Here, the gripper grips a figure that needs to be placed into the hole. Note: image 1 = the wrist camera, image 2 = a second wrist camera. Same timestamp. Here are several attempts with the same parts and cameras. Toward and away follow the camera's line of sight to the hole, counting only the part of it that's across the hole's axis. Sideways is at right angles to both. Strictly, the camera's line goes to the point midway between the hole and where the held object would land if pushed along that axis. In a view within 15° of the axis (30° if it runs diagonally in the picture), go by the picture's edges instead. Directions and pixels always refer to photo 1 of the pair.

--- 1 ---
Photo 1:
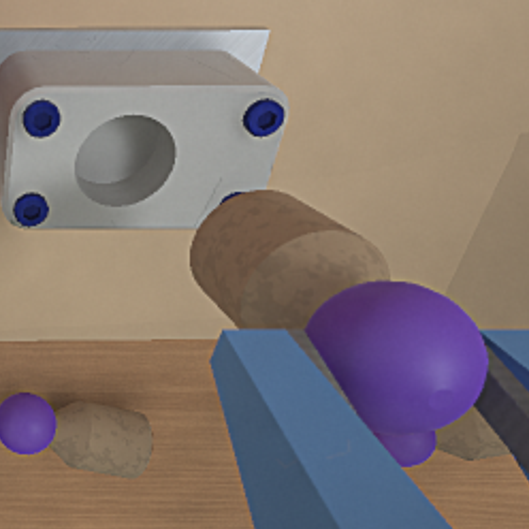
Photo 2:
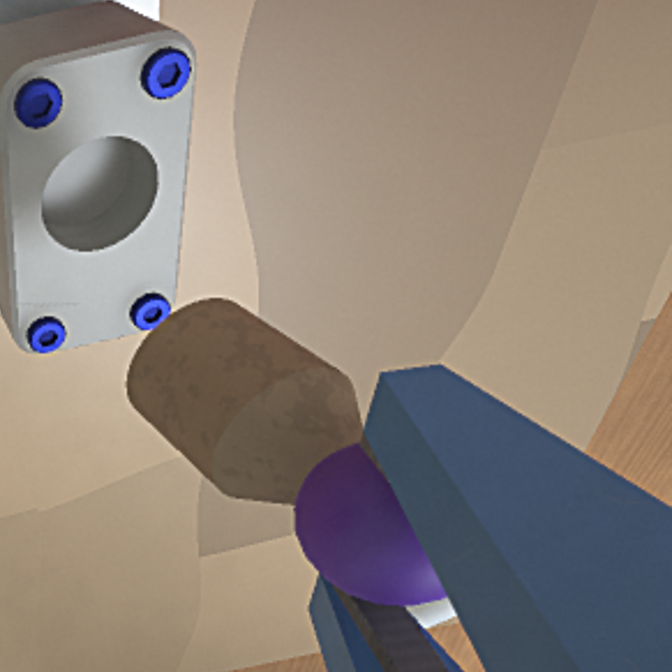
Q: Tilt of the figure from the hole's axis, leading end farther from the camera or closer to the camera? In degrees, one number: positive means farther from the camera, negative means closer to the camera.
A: +8

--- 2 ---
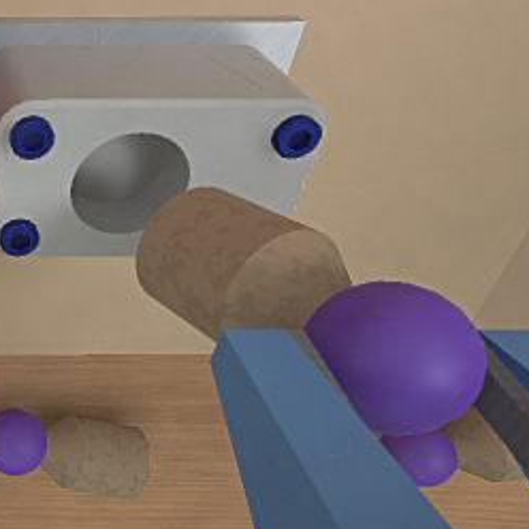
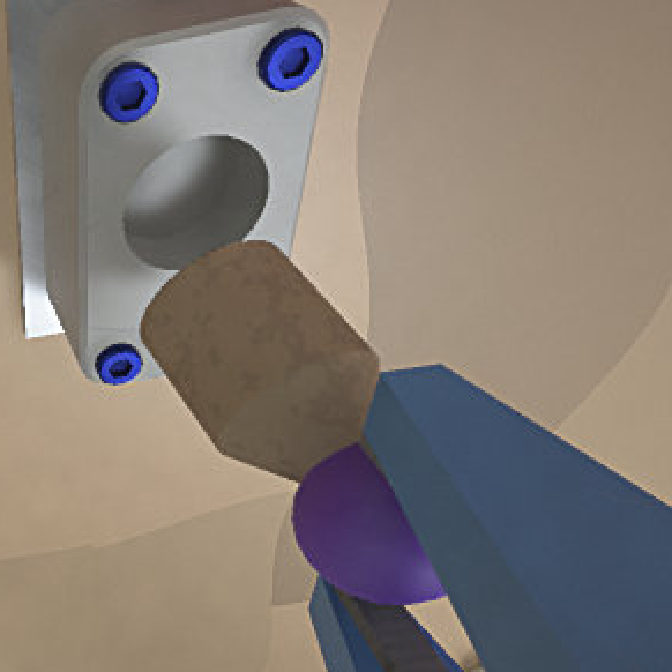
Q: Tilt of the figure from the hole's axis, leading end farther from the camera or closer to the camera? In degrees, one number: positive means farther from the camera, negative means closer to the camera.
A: +1
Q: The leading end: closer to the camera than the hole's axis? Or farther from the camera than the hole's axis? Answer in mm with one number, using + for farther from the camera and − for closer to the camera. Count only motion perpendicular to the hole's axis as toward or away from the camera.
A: +6

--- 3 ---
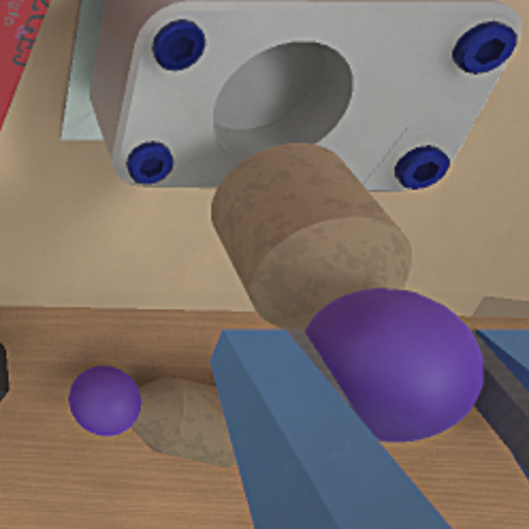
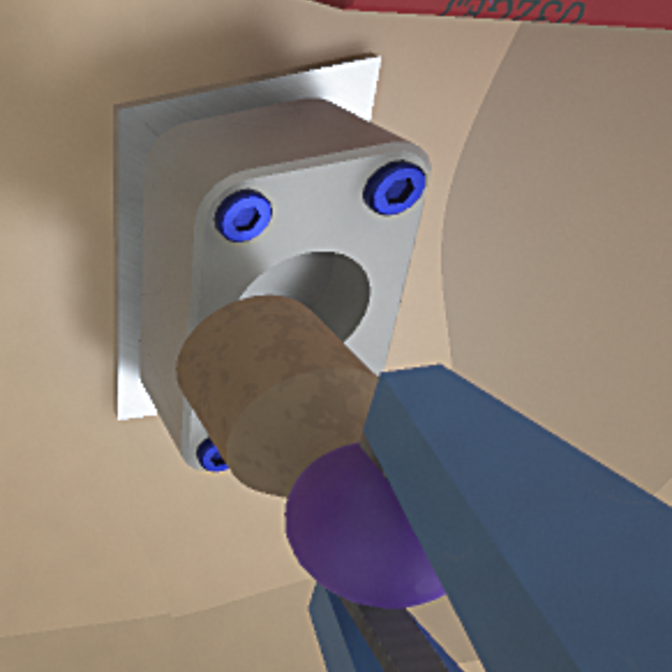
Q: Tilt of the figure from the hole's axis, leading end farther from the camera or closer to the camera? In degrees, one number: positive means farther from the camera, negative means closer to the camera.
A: 0
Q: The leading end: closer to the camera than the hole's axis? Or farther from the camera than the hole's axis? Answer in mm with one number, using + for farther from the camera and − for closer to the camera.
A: +8

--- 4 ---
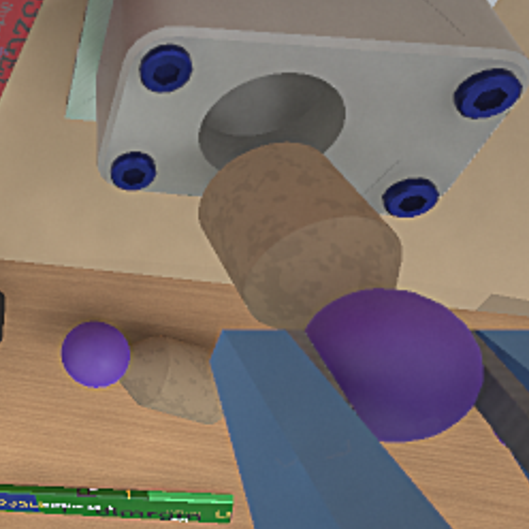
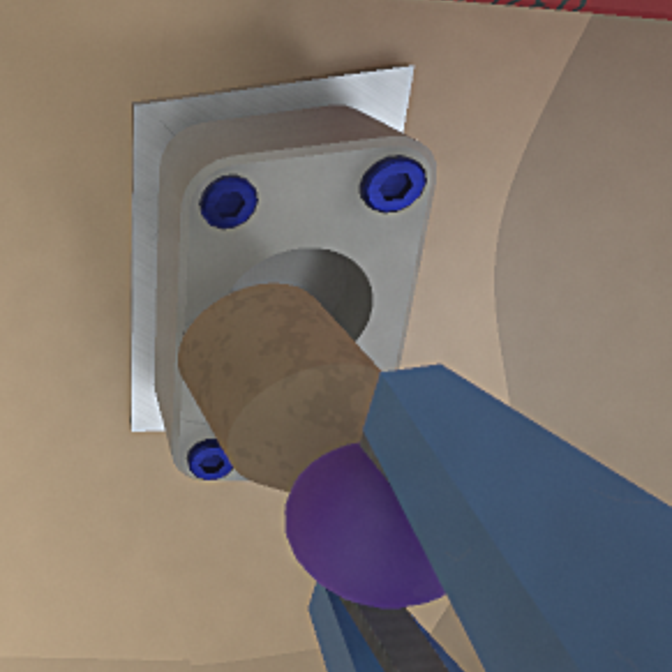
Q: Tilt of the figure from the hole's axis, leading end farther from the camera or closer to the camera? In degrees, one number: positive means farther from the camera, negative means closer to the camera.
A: +4
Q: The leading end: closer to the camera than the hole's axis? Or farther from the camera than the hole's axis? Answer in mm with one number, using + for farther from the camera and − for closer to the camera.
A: +7

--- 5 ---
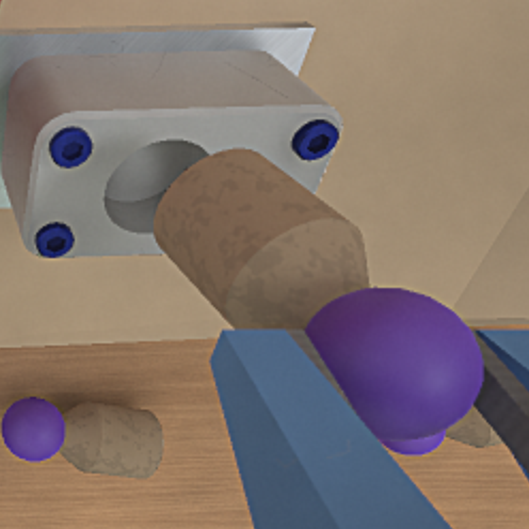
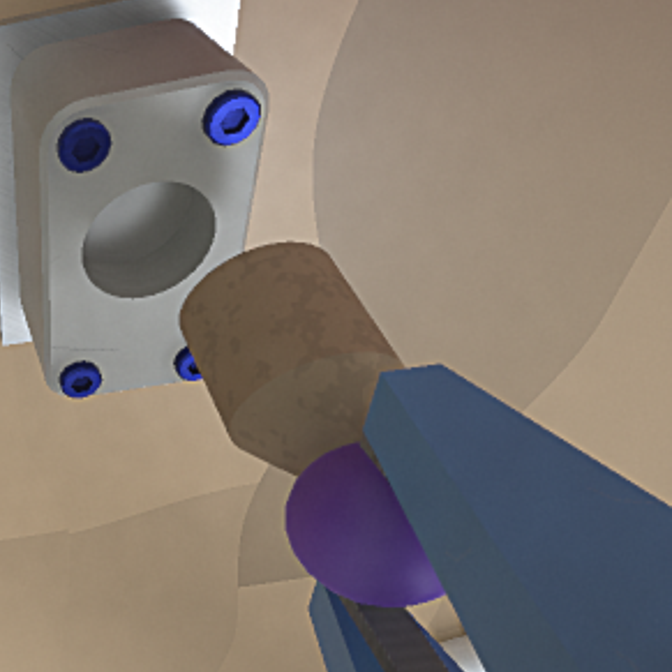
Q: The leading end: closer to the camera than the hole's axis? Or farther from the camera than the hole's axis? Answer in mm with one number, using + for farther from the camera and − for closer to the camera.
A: -6

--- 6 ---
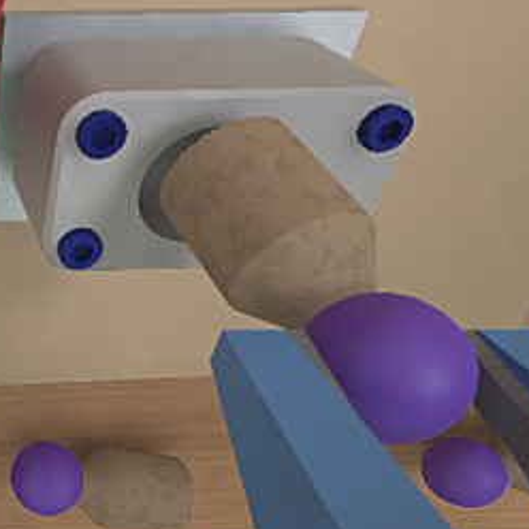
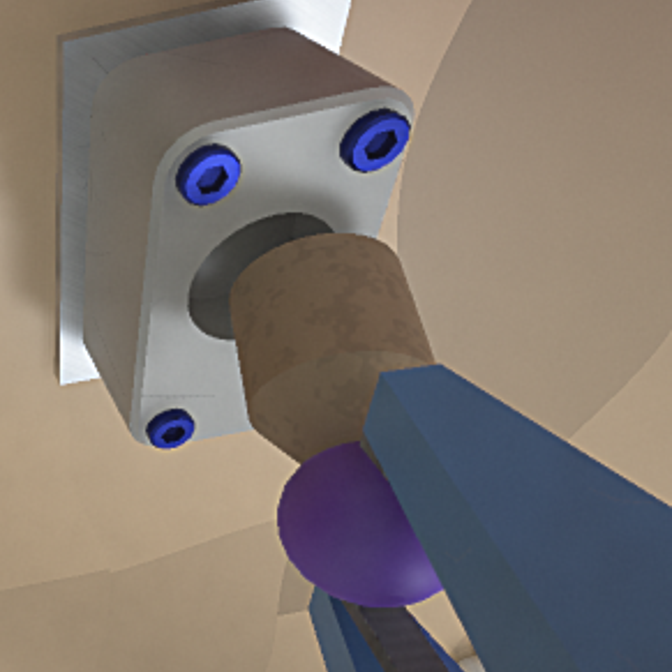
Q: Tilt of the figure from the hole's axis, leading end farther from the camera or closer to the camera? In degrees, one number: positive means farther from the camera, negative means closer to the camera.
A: -19
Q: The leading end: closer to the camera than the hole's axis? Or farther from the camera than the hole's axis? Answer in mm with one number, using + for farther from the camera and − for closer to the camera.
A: -3
